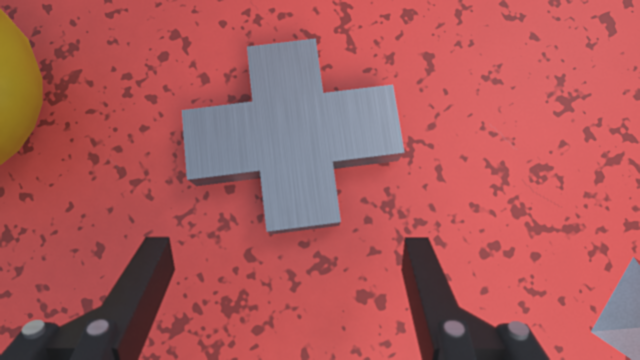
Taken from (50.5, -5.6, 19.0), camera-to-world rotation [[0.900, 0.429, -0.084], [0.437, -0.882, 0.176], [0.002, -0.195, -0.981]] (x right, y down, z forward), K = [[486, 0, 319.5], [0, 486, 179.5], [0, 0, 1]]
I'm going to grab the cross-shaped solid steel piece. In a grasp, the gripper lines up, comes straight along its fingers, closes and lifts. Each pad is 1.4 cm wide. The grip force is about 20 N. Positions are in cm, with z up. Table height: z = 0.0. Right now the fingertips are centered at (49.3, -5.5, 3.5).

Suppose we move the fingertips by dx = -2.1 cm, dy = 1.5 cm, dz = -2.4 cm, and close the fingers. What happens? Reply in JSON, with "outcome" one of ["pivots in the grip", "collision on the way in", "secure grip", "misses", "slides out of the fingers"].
{"outcome": "secure grip"}

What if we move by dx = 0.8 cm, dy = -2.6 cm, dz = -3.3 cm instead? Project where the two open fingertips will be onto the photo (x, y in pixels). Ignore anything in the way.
(183, 330) and (379, 330)
